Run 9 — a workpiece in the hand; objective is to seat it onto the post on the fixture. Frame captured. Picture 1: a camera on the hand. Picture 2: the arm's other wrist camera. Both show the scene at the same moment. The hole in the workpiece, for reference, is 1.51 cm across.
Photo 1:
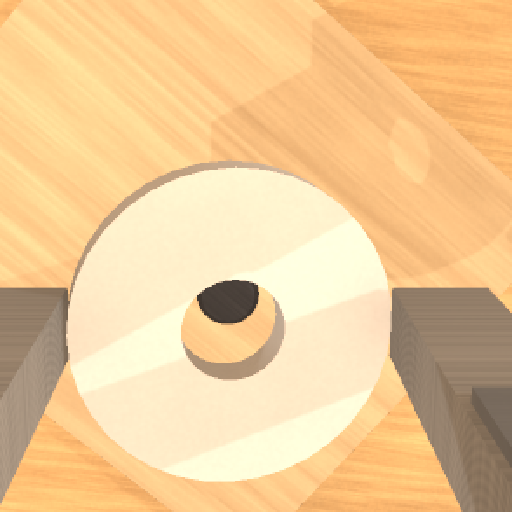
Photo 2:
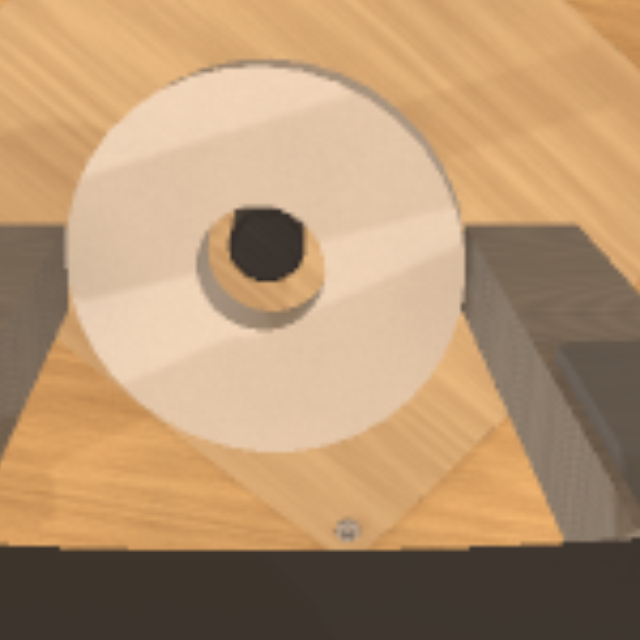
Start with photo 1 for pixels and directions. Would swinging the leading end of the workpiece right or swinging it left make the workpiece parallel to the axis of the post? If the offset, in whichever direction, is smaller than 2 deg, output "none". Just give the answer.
right
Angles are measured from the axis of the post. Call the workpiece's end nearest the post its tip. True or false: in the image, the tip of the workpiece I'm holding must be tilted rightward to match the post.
True
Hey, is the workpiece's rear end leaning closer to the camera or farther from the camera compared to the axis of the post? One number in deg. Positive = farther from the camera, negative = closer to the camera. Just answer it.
+0.9
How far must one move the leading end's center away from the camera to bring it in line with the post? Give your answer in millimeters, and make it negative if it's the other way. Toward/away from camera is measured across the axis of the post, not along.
-1
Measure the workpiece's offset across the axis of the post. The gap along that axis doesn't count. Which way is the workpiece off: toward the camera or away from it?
Away from the camera, 1 mm.
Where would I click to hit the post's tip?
(228, 296)
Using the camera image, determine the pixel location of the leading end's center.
(226, 316)
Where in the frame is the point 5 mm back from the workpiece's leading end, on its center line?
(231, 326)
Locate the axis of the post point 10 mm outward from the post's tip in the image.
(230, 316)
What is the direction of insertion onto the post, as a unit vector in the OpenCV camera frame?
[-0.03, -0.23, 0.97]
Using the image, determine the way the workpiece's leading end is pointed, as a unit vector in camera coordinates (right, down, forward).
[-0.15, -0.23, 0.96]
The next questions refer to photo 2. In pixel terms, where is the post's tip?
(266, 247)
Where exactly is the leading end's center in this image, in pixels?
(269, 252)
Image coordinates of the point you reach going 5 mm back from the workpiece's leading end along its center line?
(262, 264)
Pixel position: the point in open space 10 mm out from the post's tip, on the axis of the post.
(264, 272)
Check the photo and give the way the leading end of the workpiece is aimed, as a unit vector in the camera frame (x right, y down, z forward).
[0.15, -0.22, 0.96]
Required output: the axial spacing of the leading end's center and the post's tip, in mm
6 mm
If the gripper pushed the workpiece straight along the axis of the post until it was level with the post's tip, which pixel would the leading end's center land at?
(270, 237)
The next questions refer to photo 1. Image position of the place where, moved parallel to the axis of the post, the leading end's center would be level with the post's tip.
(225, 304)
